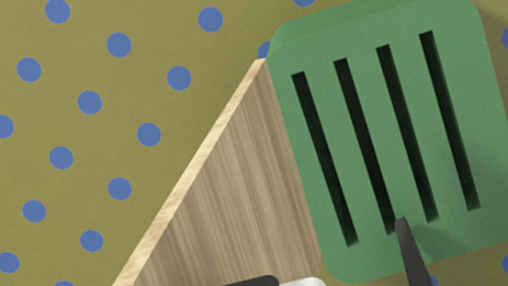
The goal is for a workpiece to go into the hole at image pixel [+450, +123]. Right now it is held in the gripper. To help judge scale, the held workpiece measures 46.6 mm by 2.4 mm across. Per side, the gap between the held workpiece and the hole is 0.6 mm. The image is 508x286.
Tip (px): [289, 160]
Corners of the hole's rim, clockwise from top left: [418, 34], [432, 29], [481, 207], [468, 211]
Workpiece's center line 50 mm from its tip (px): [257, 265]
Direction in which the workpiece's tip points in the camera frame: [0.09, -0.34, 0.94]
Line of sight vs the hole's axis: 17°
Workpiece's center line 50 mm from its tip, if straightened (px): [284, 246]
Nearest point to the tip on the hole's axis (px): [471, 152]
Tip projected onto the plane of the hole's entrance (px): [291, 130]

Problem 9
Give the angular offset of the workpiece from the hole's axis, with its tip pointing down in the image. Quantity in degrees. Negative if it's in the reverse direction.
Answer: -4

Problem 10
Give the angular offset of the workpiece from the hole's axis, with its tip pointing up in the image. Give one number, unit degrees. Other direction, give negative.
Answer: 4

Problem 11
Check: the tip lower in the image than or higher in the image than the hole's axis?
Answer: Lower

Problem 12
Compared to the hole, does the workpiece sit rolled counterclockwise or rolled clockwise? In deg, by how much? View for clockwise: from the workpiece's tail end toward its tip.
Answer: Clockwise, 3°

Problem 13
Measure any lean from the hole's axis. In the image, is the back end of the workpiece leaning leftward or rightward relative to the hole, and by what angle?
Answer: Leftward, 5°

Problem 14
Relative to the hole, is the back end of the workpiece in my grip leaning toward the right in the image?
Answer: No
